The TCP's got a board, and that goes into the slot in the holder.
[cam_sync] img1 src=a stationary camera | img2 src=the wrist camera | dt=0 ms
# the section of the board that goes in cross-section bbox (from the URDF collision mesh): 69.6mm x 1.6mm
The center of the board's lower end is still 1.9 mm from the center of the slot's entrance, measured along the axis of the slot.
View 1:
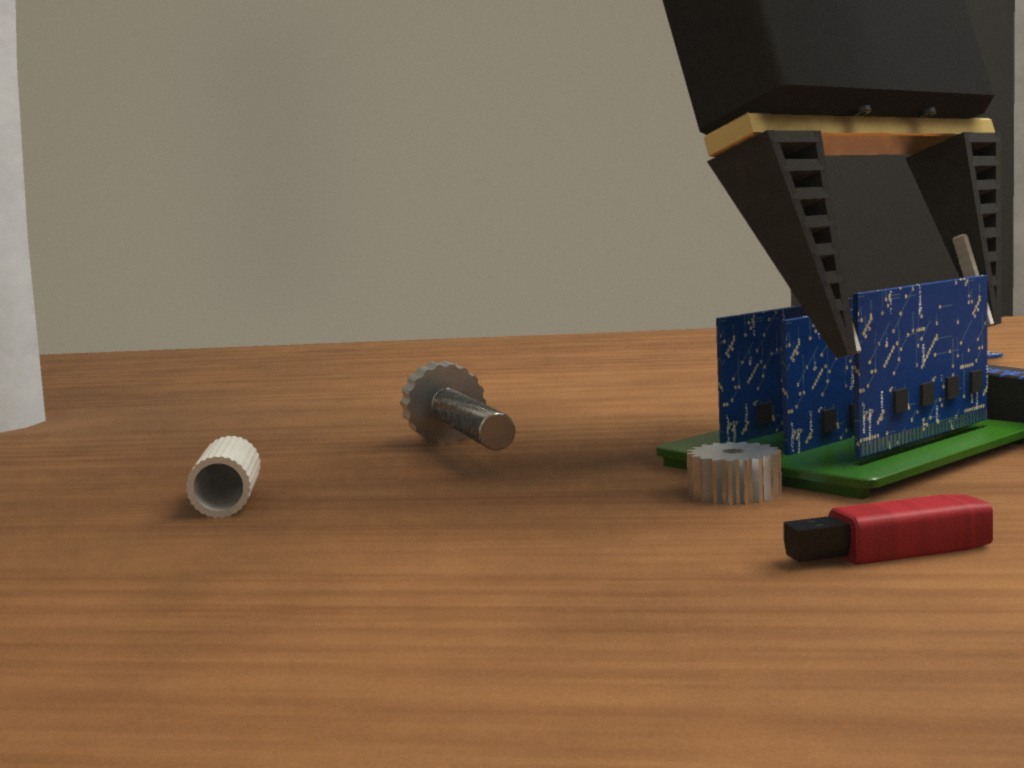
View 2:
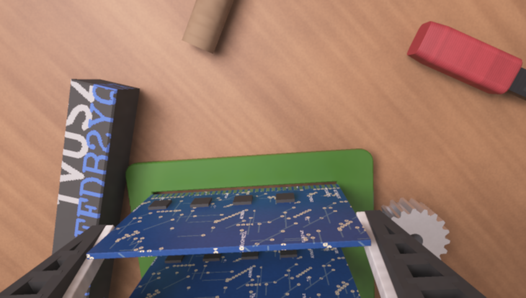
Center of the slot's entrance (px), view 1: x=925, y=443
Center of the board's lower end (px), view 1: x=925, y=437
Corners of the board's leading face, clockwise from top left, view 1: x=857, y=456, x=980, y=420, x=984, y=420, x=862, y=457
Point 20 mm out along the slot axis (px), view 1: x=924, y=376
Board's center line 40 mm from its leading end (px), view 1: x=924, y=300
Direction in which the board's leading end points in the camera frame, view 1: [0.05, 0.99, 0.14]
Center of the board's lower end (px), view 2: x=243, y=191
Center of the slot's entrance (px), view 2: x=243, y=189
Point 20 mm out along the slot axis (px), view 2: x=238, y=209
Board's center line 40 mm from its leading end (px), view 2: x=228, y=240
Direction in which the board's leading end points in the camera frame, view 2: [0.04, -0.19, 0.98]
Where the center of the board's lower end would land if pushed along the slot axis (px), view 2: x=243, y=189
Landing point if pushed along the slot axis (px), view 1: x=925, y=443

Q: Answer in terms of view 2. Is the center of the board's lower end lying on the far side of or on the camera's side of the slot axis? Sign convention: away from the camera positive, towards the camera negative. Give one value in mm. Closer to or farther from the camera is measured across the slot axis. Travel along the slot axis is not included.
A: 0.0
